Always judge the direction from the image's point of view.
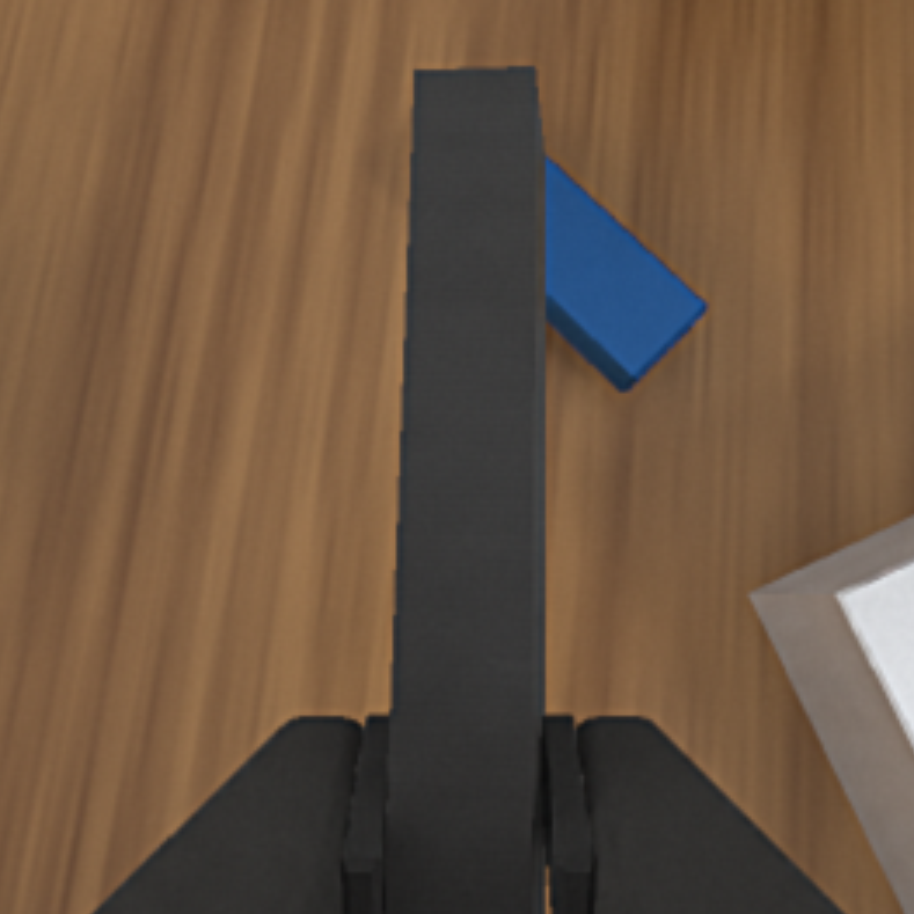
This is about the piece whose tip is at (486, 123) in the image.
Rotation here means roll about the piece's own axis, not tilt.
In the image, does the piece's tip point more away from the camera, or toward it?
Away
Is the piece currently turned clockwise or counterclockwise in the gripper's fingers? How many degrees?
Counterclockwise, 6 degrees
